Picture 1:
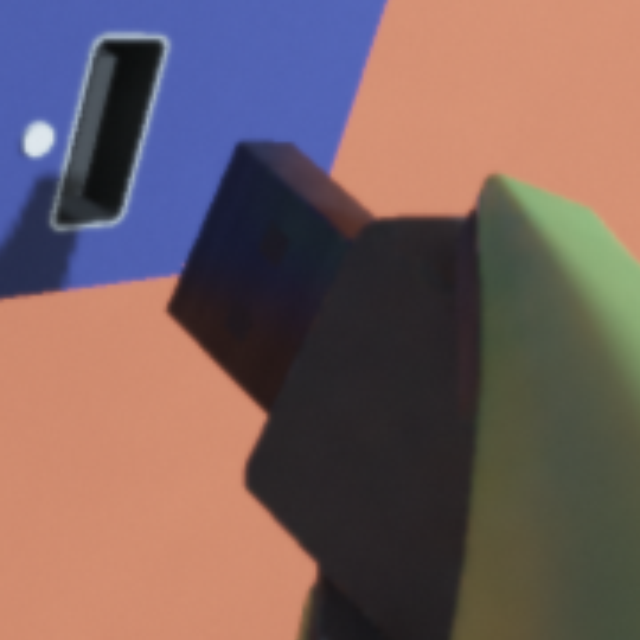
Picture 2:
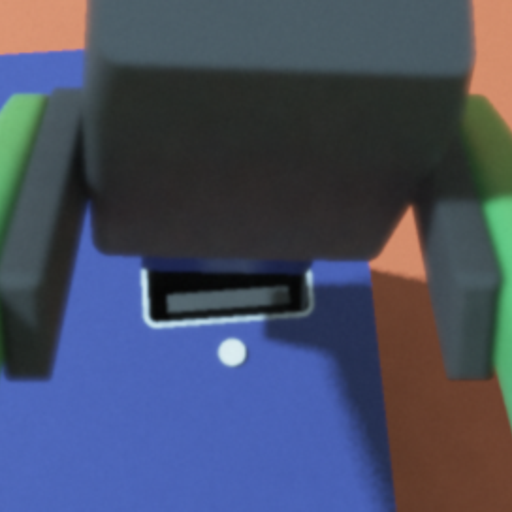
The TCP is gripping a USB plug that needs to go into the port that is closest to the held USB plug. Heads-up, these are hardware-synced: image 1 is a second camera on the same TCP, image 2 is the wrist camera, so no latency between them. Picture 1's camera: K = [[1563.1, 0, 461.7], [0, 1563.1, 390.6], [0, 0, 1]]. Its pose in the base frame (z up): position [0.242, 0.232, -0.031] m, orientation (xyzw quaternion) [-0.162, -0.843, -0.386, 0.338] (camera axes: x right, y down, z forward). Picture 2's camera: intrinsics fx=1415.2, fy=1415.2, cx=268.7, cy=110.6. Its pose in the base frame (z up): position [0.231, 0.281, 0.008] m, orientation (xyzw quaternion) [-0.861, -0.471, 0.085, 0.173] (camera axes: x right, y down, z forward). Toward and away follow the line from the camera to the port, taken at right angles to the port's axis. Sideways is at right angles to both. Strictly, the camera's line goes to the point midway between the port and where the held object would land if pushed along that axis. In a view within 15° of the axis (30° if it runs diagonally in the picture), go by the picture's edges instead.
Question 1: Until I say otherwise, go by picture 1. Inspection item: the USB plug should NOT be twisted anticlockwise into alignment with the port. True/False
False
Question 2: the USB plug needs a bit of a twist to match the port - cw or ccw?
ccw
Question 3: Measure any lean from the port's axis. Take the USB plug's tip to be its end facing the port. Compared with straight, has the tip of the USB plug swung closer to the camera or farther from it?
closer
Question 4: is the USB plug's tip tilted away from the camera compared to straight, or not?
no
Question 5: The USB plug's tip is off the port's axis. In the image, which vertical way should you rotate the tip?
Down
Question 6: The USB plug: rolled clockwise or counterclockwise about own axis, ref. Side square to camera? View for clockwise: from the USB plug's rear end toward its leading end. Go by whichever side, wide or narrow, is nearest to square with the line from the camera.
counterclockwise
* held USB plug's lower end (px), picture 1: x=226, y=226
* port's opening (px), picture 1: x=108, y=134
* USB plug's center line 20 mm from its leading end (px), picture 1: x=448, y=437
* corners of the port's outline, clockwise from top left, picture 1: x=97, y=38, x=166, y=39, x=119, y=220, x=52, y=226
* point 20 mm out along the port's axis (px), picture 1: x=317, y=298
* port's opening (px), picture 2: x=227, y=285
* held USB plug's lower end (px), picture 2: x=225, y=242
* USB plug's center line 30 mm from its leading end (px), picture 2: x=264, y=79
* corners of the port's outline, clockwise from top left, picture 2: x=145, y=259, x=304, y=248, x=310, y=312, x=148, y=324
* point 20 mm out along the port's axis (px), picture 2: x=223, y=205
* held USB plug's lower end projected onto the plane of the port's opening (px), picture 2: x=227, y=285
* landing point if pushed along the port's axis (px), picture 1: x=108, y=134
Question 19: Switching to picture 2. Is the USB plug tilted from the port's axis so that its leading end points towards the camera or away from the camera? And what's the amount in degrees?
away, 1°
